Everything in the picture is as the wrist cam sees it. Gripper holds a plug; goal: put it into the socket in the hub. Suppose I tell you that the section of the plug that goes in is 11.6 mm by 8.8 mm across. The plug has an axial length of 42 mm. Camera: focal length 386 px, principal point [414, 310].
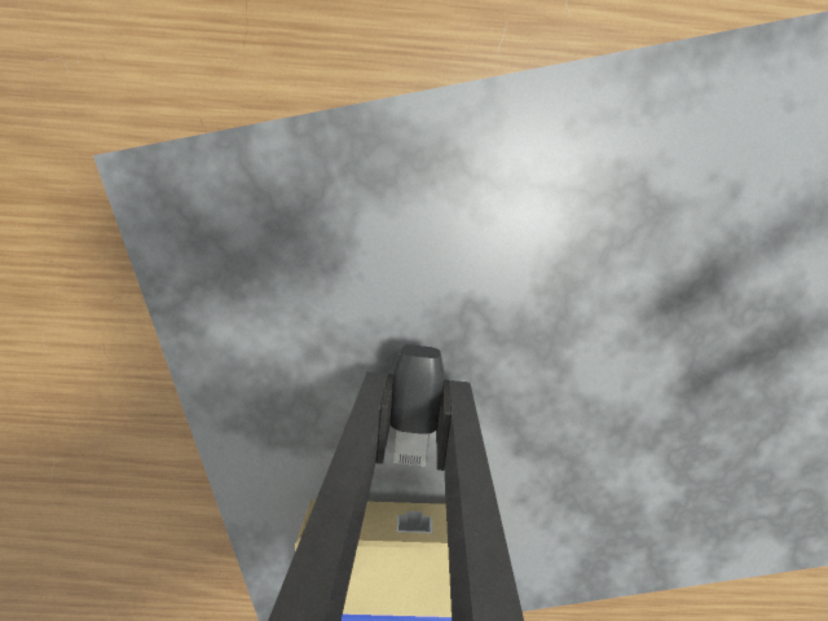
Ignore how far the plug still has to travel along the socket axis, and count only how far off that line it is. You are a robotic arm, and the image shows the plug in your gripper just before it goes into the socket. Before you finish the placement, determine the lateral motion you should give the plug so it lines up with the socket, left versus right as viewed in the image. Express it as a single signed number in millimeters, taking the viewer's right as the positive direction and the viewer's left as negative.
+3 mm

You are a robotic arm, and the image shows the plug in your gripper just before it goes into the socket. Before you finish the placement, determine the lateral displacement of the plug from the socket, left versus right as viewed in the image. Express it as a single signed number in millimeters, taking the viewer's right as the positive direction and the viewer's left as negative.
-3 mm

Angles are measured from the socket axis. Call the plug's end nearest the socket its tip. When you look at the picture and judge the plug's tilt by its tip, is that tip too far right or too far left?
The tip is too far left.

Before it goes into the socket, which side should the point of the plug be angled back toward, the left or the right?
It should be angled back toward the right.
